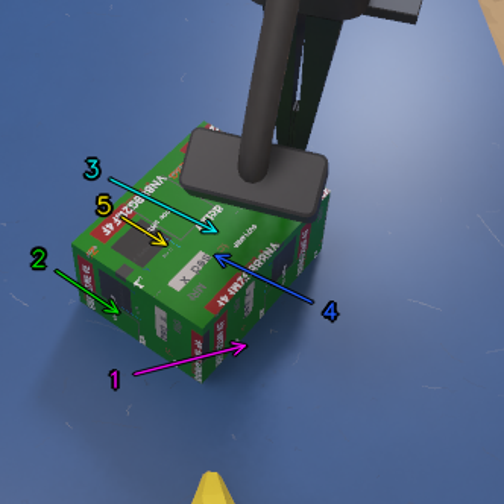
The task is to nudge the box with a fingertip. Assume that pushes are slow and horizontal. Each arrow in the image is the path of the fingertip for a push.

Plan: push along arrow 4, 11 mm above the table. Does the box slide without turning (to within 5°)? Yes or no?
No
